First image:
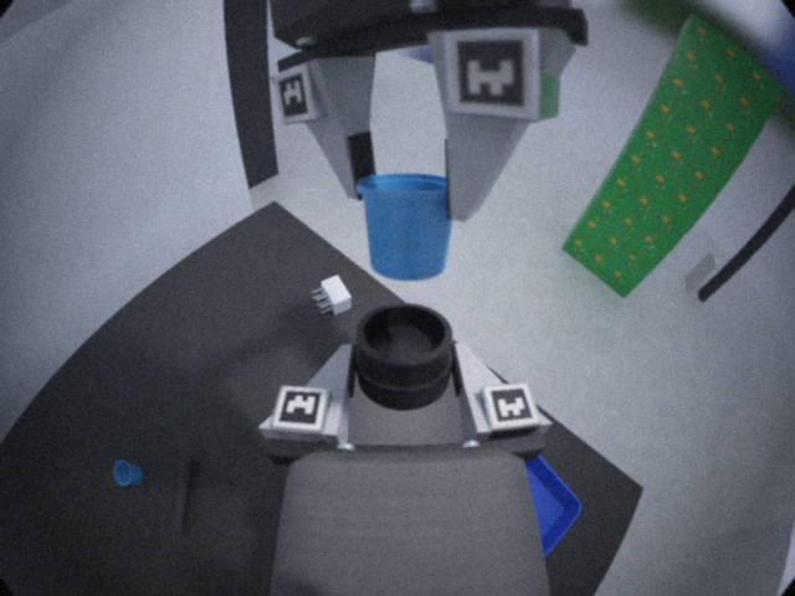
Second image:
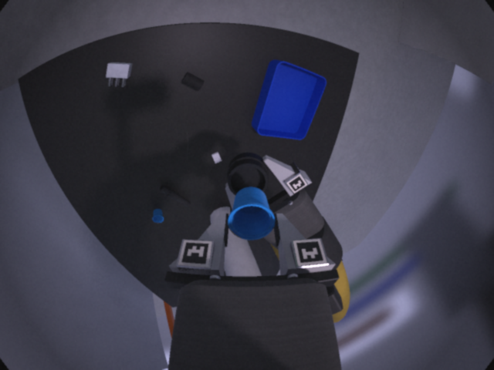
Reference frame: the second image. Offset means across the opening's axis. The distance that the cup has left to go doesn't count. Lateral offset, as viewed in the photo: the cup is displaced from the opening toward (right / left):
Right
